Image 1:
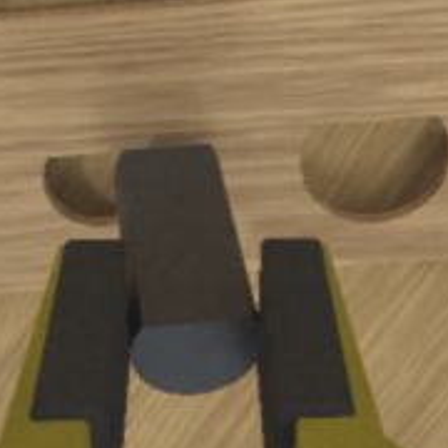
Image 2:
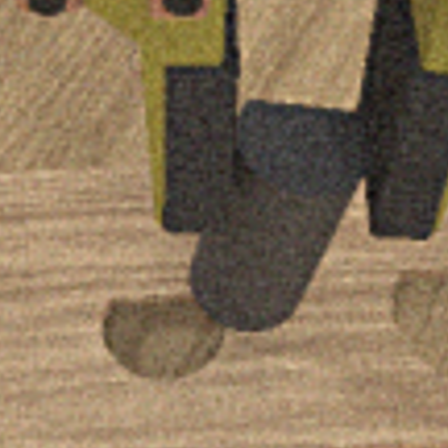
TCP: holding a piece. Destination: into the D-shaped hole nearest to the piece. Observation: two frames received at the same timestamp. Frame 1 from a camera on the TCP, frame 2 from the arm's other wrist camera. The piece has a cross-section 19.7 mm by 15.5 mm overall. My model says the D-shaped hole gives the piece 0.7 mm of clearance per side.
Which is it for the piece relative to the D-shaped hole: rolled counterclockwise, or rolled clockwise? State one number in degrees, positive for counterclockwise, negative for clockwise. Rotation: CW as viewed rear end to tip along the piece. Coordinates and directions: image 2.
-5
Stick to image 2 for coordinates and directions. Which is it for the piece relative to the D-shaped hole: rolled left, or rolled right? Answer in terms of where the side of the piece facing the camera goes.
left
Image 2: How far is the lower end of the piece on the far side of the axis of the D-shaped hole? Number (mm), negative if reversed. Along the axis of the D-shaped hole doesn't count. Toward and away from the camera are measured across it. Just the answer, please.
6.7
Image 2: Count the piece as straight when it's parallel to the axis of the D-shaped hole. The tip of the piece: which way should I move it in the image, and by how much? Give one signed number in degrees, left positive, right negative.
-8°
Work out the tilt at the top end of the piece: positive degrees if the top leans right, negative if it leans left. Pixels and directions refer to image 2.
+8°
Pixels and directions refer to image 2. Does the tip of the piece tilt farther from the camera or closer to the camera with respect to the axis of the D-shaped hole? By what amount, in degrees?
farther, 5 degrees
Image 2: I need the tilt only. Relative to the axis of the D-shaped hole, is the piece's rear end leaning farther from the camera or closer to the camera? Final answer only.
closer
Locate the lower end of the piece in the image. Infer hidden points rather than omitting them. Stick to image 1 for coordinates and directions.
[167, 171]
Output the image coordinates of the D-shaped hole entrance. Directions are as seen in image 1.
[96, 181]
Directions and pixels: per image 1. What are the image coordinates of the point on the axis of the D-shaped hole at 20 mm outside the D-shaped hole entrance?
[86, 243]
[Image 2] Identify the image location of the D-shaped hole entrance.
[163, 325]
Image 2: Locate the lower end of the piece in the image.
[246, 279]
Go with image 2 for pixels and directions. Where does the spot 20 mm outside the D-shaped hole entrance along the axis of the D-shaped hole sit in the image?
[164, 258]
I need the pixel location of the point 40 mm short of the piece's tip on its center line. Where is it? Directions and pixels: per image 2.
[299, 149]
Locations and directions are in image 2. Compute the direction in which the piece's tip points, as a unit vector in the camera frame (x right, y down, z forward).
[-0.09, 0.36, 0.93]
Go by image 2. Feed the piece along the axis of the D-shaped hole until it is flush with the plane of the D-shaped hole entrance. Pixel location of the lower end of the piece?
[244, 298]
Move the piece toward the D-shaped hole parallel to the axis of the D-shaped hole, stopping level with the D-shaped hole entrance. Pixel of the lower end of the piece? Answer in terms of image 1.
[167, 155]
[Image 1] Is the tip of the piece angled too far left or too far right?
Too far left
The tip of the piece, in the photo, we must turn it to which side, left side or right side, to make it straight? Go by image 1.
right
